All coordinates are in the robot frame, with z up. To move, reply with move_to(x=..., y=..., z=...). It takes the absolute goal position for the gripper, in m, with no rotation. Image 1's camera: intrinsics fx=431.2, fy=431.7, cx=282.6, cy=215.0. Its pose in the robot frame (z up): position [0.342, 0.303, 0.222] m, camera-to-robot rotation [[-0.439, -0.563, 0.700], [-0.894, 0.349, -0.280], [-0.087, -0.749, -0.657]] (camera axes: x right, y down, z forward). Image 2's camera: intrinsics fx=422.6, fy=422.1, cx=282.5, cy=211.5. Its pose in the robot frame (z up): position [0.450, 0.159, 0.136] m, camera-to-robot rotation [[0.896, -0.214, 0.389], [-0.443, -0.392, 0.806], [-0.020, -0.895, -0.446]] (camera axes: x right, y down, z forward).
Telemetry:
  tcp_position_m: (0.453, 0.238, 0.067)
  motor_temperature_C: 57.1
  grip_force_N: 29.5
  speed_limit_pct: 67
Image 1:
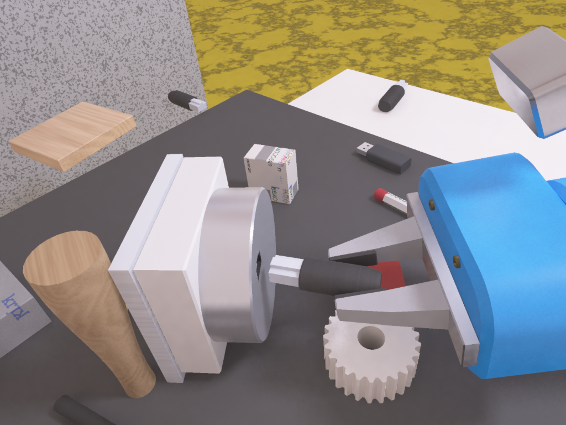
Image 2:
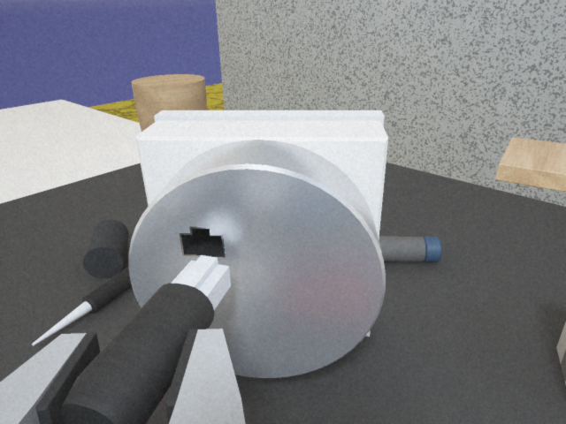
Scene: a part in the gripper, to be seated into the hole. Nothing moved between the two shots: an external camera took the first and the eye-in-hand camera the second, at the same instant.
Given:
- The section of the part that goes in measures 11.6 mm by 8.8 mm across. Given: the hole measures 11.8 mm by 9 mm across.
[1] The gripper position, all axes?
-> (0.453, 0.238, 0.067)

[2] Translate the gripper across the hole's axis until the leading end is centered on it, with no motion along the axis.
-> move_to(x=0.450, y=0.240, z=0.073)

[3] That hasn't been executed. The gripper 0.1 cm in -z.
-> move_to(x=0.453, y=0.238, z=0.066)

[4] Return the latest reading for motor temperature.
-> 57.1 C
